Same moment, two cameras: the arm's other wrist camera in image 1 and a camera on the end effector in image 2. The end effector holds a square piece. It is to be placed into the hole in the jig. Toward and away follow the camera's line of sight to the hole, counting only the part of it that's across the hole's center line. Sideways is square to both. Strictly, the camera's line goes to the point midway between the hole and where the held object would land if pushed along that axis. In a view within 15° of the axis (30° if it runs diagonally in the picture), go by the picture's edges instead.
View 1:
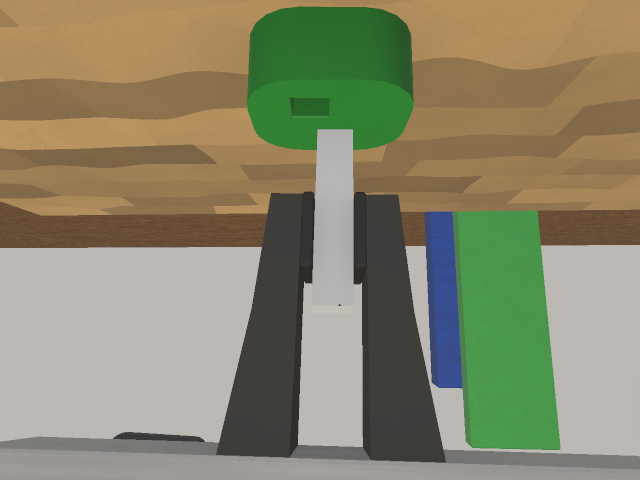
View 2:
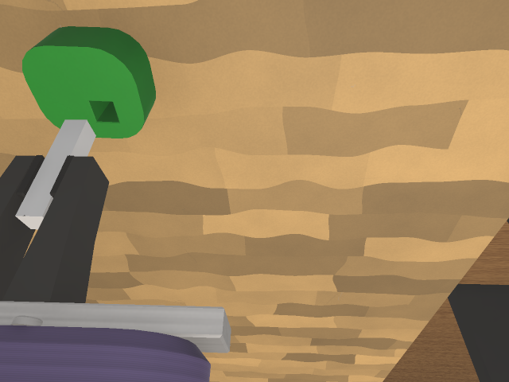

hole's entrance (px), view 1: [310, 108]
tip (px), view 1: [335, 139]
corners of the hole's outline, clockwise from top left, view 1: [290, 98], [329, 98], [328, 117], [293, 117]
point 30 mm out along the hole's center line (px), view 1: [309, 243]
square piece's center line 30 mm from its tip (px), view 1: [332, 276]
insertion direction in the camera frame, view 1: [0.01, -0.98, 0.19]
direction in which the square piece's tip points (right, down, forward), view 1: [0.03, -0.94, 0.35]
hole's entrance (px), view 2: [104, 112]
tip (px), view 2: [80, 128]
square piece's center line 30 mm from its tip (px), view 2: [45, 203]
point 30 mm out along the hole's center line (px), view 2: [65, 170]
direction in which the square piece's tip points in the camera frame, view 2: [0.03, -0.82, 0.57]
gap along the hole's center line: 7.9 mm
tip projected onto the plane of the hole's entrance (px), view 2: [90, 114]
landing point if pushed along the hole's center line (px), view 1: [335, 105]
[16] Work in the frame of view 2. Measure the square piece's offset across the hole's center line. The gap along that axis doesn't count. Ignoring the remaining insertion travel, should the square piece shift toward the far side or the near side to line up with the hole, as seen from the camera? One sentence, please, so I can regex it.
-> It should shift toward the near side.
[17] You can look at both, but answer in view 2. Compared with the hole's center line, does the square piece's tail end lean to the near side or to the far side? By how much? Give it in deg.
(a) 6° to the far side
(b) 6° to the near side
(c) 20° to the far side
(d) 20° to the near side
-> a
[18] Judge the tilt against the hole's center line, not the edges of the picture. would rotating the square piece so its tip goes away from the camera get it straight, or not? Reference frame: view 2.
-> yes
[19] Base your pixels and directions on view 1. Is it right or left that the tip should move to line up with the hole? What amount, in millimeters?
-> left, 5.3 mm
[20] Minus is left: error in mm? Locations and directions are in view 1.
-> 5.3 mm
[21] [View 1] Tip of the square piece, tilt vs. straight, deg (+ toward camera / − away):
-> -10°
